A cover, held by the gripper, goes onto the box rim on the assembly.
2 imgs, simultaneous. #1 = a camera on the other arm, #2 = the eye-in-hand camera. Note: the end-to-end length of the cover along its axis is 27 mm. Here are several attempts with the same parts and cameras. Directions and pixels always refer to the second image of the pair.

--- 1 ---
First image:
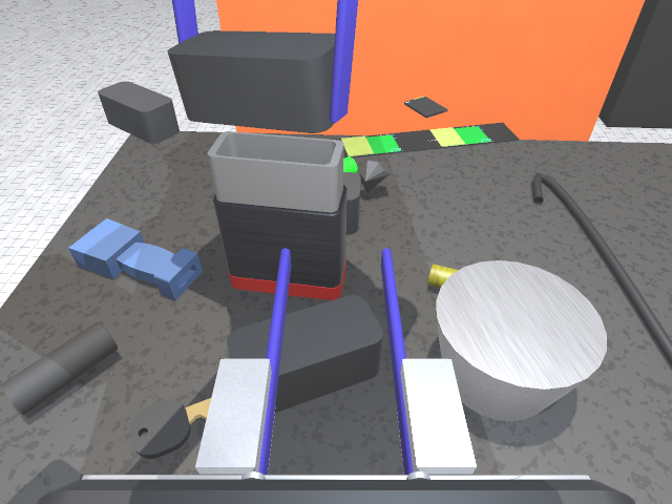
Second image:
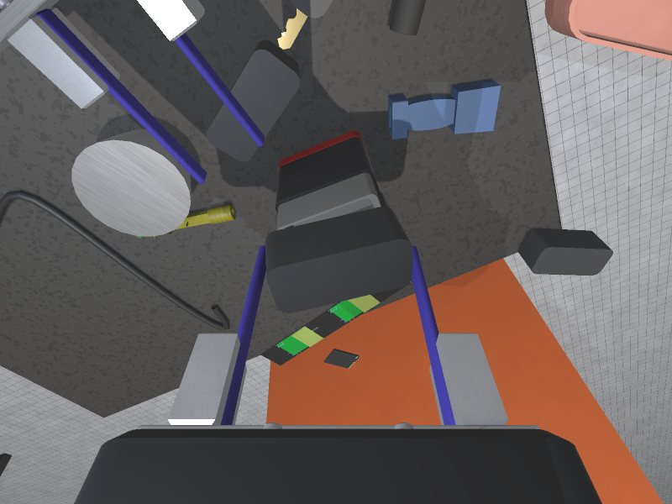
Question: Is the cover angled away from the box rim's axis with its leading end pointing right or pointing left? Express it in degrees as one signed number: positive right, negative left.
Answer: -6
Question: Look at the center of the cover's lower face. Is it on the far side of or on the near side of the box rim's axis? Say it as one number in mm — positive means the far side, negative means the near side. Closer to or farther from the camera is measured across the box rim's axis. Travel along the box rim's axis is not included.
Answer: -5.0
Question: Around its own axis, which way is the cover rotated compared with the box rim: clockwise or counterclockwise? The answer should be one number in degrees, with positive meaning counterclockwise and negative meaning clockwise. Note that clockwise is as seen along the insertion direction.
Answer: -12
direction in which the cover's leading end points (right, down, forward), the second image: [-0.17, -0.61, 0.77]

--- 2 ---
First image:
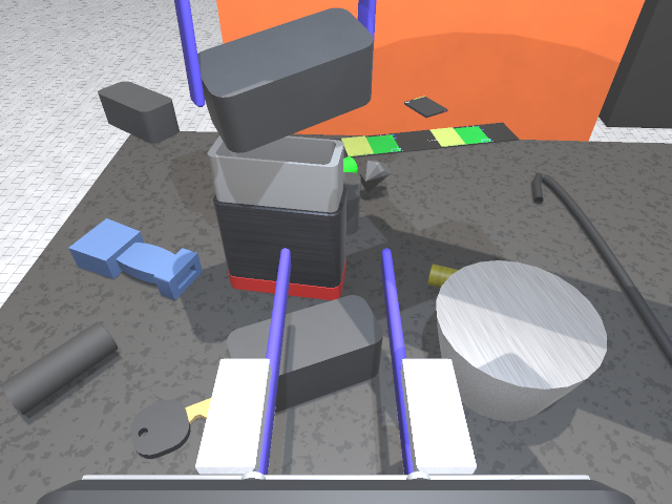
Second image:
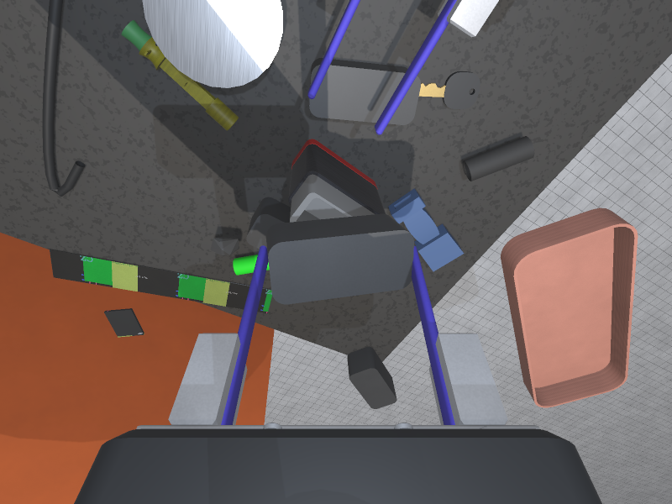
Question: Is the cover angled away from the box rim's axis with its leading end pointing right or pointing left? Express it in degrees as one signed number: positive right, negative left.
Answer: -10
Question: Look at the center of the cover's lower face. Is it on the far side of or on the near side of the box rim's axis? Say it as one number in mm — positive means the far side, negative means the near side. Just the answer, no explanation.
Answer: -5.5
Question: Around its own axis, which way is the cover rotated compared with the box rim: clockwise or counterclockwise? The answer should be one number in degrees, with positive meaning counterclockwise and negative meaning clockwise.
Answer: 37
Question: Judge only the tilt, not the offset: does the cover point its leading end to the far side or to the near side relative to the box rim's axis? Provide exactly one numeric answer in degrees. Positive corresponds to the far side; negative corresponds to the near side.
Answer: 12
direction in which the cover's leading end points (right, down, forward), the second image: [-0.21, -0.35, 0.91]

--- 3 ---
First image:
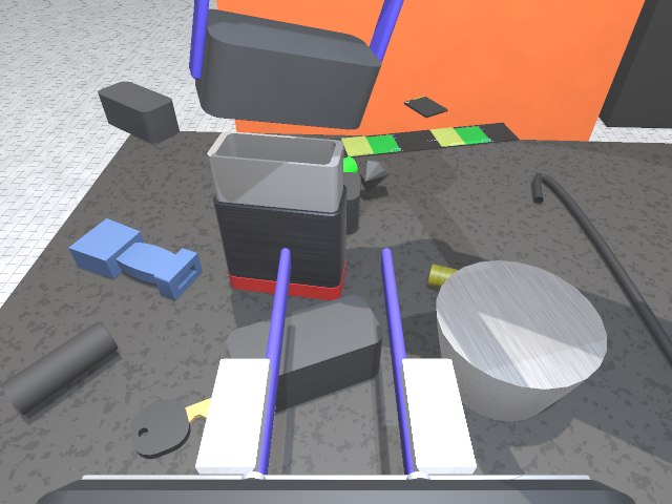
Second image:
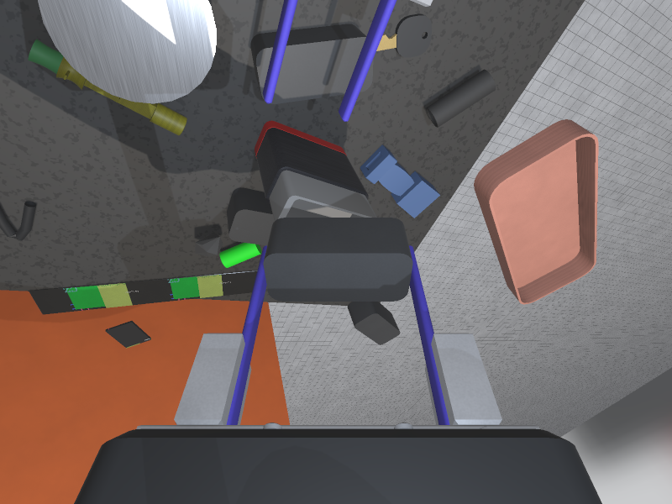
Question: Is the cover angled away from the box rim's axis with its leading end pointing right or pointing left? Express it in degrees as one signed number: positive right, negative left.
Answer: 13
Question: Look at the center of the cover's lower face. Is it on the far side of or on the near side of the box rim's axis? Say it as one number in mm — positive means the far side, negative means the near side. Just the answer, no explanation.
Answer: -8.0
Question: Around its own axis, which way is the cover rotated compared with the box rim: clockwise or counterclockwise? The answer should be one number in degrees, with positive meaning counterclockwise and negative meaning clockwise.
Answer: 28
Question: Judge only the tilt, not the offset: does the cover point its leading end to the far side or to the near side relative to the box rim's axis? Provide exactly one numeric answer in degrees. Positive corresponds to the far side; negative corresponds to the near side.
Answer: 10
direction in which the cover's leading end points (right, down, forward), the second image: [0.00, -0.63, 0.78]

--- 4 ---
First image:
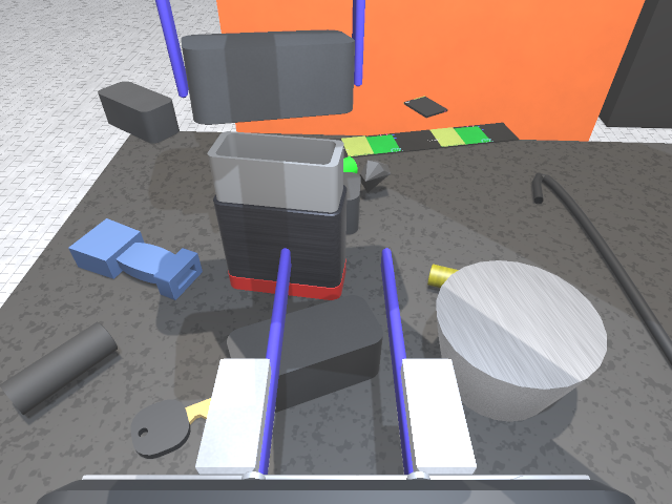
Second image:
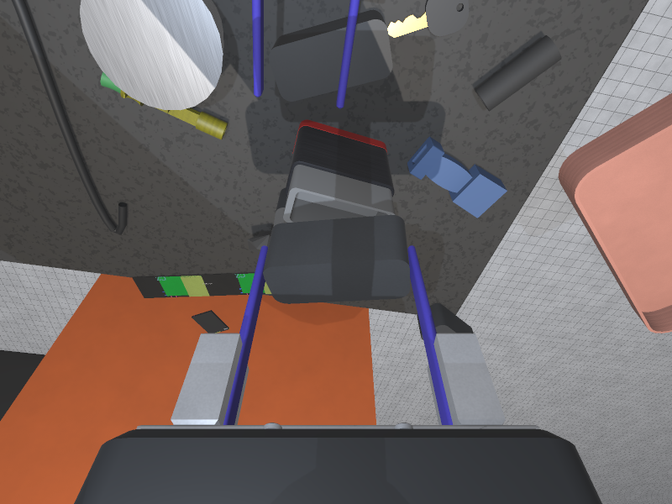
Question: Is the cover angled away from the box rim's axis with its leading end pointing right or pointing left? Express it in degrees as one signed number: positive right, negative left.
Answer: 2
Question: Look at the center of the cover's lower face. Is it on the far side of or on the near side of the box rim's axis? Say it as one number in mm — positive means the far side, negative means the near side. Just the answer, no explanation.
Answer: -0.6
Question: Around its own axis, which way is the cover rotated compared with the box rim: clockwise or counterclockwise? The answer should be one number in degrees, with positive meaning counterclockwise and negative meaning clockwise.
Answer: 25
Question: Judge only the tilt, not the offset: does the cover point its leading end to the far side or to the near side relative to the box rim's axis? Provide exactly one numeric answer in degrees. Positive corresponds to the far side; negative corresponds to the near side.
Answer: -8
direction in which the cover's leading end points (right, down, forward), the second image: [0.04, -0.75, 0.66]

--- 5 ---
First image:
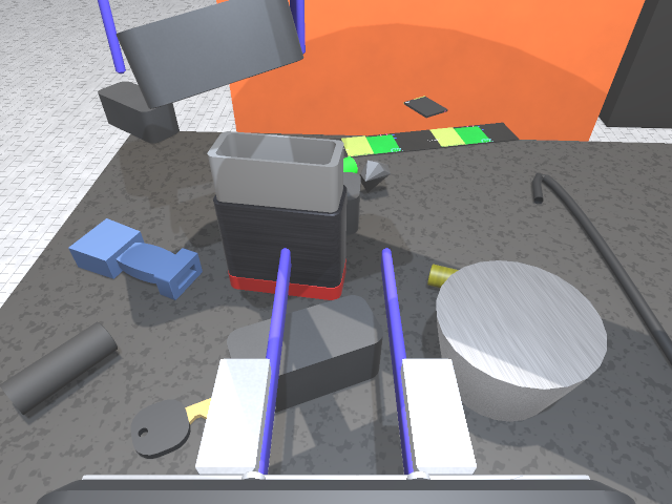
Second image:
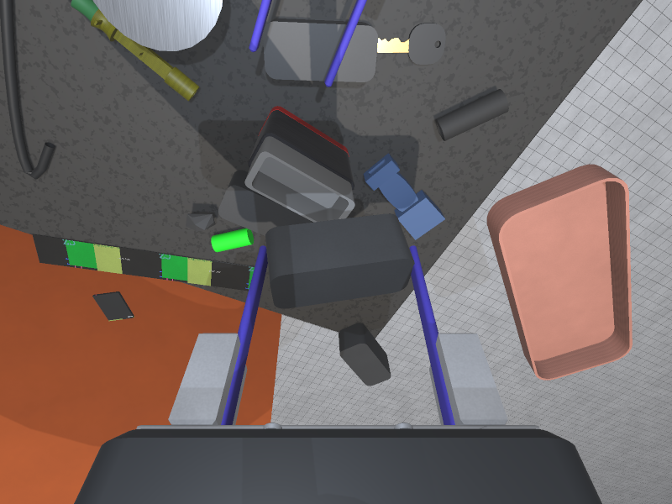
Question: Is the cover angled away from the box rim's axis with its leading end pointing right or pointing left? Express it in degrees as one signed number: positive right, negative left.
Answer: -9
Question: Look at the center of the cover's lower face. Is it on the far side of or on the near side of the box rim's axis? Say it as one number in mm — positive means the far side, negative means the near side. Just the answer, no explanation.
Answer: 10.1
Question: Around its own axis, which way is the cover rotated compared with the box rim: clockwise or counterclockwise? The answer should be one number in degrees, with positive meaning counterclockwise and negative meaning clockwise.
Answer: 33
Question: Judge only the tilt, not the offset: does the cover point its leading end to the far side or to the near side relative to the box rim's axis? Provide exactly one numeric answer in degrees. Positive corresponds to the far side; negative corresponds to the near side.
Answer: -19
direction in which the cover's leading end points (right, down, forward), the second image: [-0.19, -0.79, 0.58]

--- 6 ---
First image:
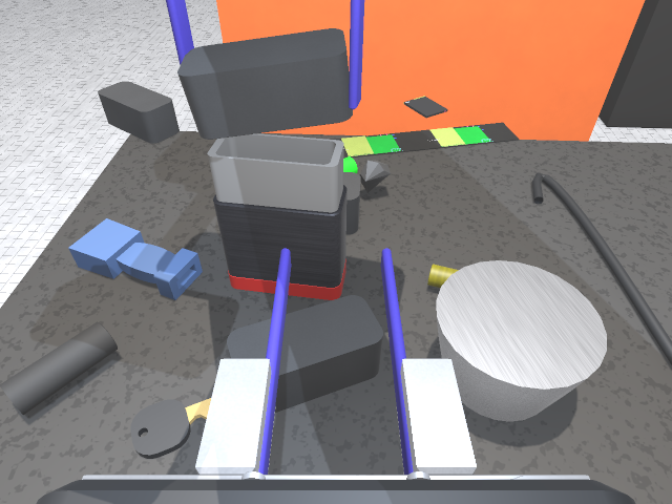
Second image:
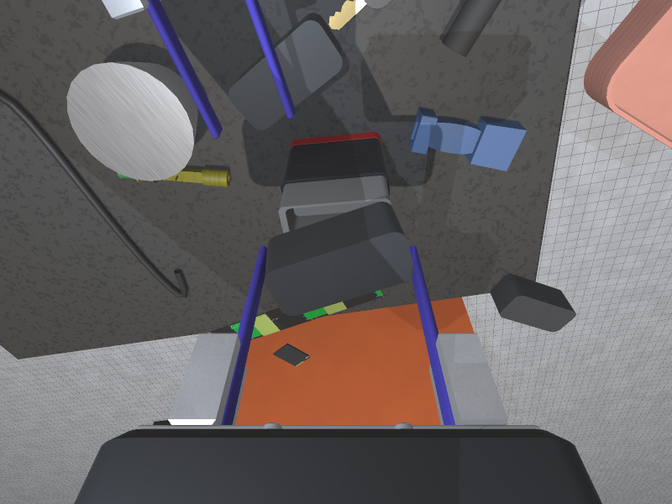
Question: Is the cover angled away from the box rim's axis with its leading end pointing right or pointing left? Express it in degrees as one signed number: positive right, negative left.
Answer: -6
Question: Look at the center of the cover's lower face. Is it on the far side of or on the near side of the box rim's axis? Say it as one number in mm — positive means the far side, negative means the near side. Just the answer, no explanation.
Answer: 2.6
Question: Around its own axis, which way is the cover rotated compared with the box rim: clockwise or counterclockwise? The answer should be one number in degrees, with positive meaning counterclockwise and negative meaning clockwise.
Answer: 12
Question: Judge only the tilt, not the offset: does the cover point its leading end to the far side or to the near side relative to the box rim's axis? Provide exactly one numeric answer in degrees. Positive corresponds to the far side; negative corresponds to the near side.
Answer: 3
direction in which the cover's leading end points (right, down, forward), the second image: [-0.10, -0.58, 0.81]
